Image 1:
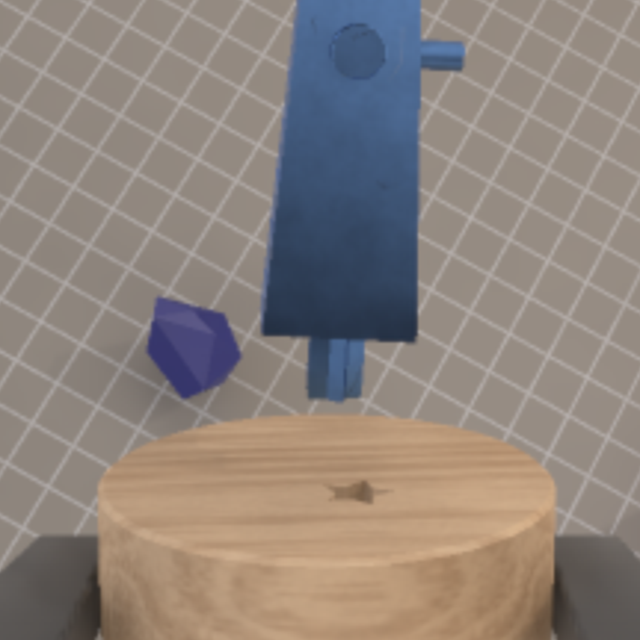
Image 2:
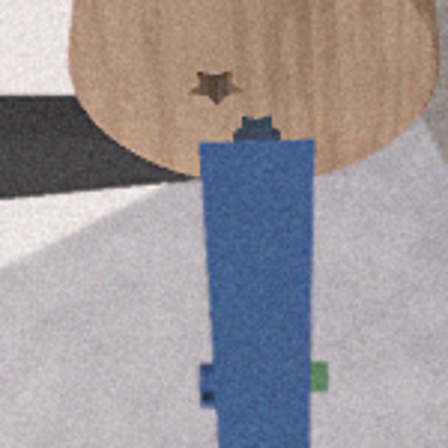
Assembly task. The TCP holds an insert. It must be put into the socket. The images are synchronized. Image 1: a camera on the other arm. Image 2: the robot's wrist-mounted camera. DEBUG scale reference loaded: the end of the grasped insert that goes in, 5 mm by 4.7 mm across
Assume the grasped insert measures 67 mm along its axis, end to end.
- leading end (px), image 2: (256, 126)
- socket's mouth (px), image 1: (356, 492)
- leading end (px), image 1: (330, 396)

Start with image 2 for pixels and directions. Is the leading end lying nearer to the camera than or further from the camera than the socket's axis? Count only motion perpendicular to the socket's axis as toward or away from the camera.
nearer

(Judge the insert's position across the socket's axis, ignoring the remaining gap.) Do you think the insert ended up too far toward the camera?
Yes
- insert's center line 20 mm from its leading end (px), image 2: (260, 293)

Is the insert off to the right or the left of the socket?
It's off to the right.

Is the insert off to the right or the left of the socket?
It's off to the right.
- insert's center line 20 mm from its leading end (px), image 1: (346, 165)
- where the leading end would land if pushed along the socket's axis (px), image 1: (330, 476)
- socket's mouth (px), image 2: (216, 86)

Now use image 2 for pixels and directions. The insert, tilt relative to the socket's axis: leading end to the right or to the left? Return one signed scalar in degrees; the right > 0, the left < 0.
-1.6

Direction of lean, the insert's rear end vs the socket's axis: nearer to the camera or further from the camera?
further

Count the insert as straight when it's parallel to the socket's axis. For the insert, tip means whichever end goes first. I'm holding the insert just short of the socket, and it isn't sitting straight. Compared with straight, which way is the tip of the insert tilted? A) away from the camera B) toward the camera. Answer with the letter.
B
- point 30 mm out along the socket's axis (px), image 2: (209, 322)

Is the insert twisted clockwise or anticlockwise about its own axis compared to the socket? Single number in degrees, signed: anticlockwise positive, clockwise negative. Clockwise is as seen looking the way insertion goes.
-1.2
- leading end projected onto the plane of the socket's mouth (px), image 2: (257, 74)

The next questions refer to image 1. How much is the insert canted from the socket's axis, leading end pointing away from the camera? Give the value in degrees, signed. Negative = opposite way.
-1.6

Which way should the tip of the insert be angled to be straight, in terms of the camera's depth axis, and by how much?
Away from the camera, 1.6°
